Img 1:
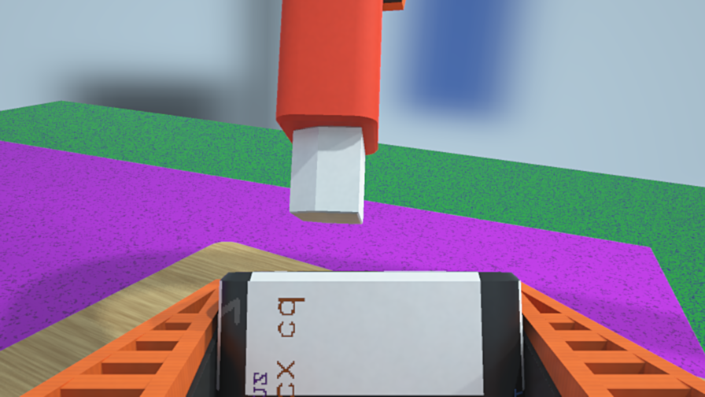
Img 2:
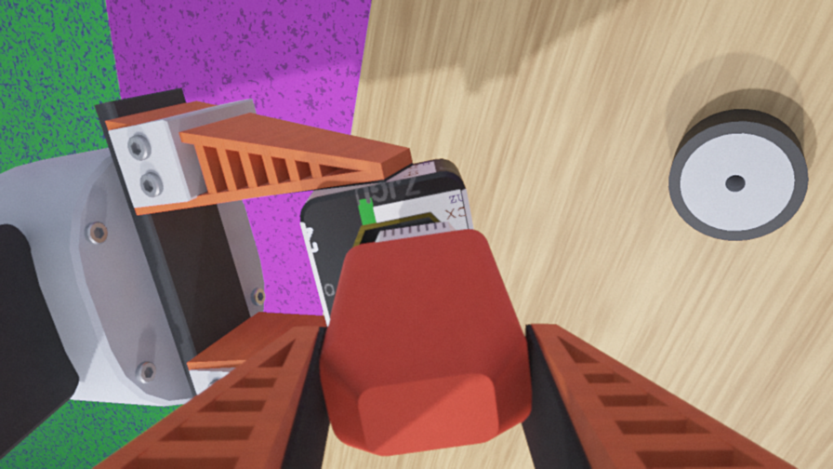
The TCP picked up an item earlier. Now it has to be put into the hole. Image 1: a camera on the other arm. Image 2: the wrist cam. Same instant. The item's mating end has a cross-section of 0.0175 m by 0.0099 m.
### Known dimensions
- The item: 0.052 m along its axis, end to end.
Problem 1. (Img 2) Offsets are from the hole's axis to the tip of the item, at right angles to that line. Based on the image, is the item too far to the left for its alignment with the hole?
No
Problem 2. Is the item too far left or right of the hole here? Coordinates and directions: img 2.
right
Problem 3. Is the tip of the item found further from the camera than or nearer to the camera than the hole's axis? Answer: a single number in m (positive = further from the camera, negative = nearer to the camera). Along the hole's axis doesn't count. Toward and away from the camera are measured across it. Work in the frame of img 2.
-0.0019
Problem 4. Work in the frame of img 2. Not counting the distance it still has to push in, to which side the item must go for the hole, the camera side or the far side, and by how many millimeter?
To the far side, 1.9 mm.
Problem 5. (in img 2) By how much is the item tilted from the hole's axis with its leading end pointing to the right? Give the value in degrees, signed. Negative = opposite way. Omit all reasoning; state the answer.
0
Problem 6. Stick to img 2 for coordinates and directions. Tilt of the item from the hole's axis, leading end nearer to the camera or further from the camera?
Nearer
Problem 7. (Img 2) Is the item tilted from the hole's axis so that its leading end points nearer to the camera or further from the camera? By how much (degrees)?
2 degrees nearer
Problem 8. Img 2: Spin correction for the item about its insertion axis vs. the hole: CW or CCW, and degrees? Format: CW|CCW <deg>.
CCW 3
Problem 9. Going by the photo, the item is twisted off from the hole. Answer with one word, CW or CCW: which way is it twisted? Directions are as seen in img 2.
CW
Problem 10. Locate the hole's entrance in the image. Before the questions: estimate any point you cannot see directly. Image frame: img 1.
(336, 271)
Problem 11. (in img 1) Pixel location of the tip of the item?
(328, 218)
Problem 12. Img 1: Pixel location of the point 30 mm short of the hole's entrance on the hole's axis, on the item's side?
(336, 70)
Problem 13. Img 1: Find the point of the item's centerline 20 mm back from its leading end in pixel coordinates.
(333, 90)
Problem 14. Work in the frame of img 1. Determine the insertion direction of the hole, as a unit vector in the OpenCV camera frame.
[0.00, 0.99, -0.12]
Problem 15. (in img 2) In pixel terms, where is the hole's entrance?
(402, 249)
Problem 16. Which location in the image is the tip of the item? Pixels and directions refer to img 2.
(418, 251)
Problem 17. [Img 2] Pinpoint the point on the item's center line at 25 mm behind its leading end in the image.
(421, 308)
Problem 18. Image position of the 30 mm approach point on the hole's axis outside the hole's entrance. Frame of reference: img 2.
(400, 307)
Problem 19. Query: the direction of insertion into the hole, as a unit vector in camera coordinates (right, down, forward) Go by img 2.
[-0.01, -0.28, 0.96]
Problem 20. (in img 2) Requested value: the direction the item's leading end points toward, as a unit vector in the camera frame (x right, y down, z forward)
[-0.02, -0.31, 0.95]
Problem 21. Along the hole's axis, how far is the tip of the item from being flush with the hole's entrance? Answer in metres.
0.0079 m
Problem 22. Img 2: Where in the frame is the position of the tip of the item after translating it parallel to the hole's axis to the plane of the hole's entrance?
(417, 239)
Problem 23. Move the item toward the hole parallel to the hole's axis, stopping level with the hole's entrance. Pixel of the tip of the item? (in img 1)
(328, 271)
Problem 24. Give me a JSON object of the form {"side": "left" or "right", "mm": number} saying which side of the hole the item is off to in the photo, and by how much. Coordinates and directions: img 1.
{"side": "left", "mm": 1.2}
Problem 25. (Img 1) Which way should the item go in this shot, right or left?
It should go right.
